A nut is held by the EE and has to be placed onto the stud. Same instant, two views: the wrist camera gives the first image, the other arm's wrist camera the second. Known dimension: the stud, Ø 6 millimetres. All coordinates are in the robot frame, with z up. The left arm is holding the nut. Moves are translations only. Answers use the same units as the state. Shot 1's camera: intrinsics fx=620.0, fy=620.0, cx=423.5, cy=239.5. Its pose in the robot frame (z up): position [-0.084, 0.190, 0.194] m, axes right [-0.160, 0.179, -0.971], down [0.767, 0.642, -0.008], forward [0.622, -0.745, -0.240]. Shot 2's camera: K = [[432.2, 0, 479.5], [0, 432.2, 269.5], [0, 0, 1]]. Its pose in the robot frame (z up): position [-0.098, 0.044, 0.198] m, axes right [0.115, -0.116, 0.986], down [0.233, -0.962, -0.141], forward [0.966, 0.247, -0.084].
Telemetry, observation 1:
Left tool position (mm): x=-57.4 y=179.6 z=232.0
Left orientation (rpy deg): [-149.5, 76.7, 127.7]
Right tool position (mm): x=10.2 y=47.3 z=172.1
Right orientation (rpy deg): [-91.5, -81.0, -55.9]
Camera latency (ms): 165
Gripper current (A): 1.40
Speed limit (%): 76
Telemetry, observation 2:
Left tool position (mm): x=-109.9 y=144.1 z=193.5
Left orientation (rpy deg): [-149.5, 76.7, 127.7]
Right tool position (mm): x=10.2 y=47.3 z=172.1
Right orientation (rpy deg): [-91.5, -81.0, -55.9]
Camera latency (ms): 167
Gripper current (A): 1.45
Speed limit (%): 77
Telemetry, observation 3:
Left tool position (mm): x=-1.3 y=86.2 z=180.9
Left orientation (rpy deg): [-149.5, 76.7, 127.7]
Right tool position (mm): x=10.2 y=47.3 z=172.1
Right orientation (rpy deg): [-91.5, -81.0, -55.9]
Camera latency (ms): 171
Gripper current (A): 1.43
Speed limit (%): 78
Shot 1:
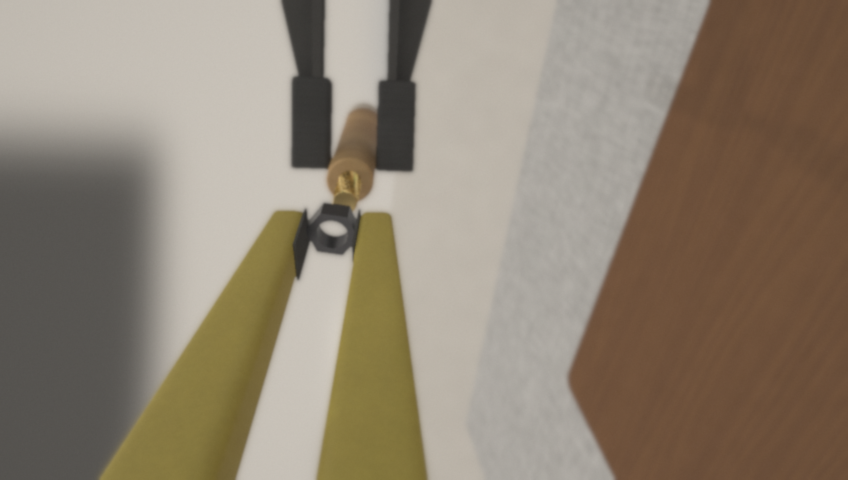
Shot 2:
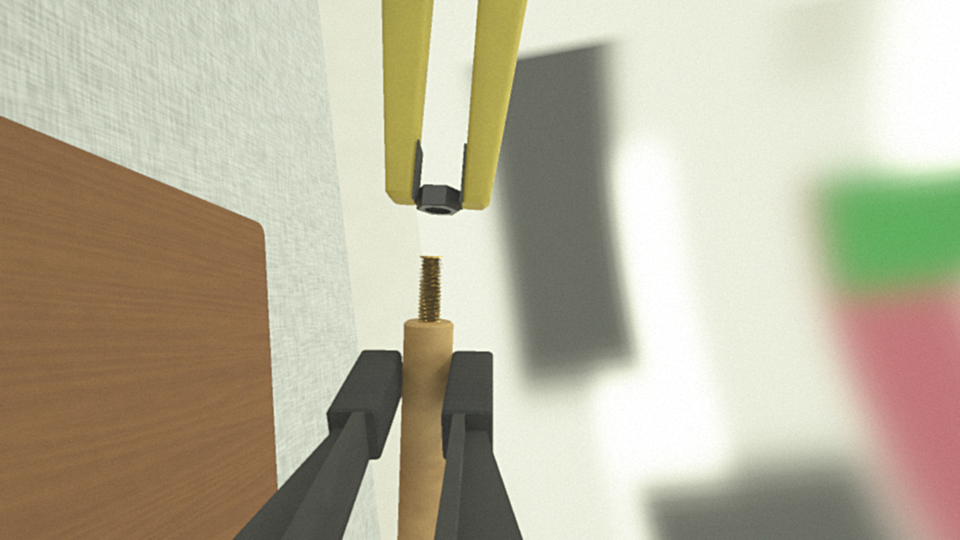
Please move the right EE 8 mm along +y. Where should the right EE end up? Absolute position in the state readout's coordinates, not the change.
x=10.2 y=55.3 z=172.1
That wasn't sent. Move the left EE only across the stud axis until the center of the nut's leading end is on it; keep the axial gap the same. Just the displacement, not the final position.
x=-0.5 y=0.1 z=-1.2
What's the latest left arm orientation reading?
[-149.5, 76.7, 127.7]
